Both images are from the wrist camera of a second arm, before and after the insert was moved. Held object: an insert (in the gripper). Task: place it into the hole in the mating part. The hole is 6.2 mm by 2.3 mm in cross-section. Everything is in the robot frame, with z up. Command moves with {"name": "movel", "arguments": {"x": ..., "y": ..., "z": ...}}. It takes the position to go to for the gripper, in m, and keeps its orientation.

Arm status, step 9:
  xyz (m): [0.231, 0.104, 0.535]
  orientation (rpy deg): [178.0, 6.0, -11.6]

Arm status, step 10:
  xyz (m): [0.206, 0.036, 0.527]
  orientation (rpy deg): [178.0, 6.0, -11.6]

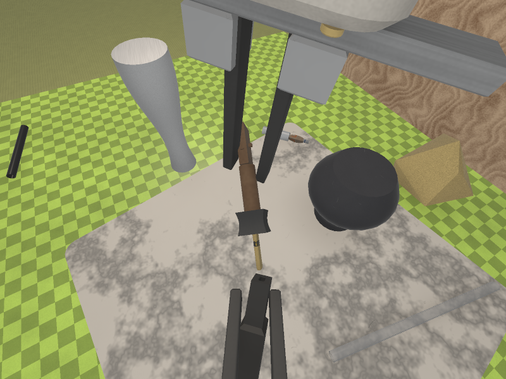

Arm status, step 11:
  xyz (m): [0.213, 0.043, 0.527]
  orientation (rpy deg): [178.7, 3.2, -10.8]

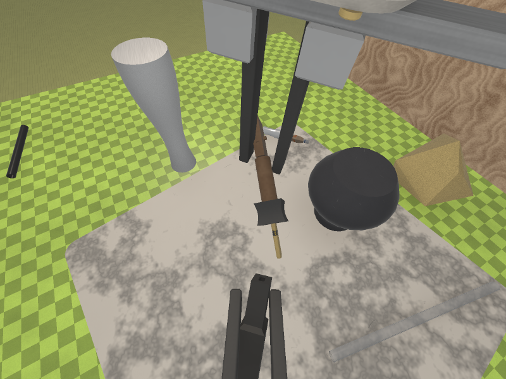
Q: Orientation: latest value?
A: [178.7, 3.2, -10.8]
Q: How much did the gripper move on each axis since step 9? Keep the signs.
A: [-0.018, -0.061, -0.008]
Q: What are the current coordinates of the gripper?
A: [0.213, 0.043, 0.527]
